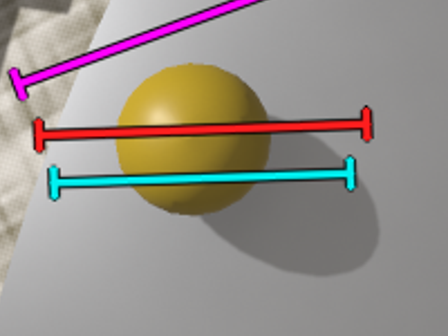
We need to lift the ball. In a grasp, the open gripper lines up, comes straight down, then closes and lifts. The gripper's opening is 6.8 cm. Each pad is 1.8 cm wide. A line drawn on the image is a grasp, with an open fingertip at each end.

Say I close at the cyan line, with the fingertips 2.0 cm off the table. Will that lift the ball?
Yes
